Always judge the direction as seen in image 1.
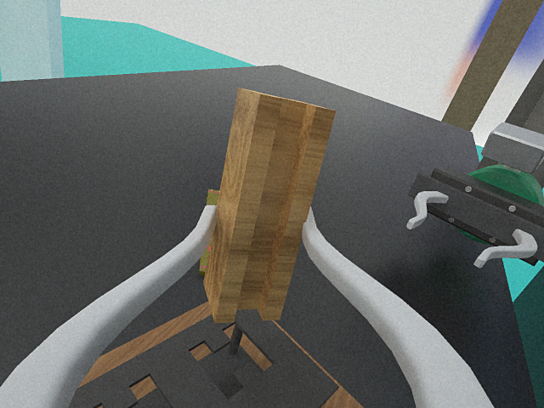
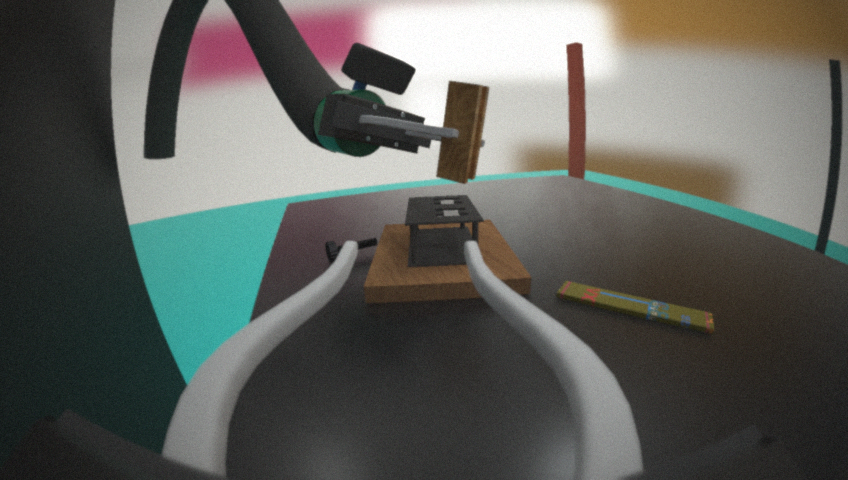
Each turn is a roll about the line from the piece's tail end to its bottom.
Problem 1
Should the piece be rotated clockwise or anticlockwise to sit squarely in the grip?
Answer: clockwise

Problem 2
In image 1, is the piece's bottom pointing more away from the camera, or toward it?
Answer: away

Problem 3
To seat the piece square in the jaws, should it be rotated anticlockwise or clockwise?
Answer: clockwise
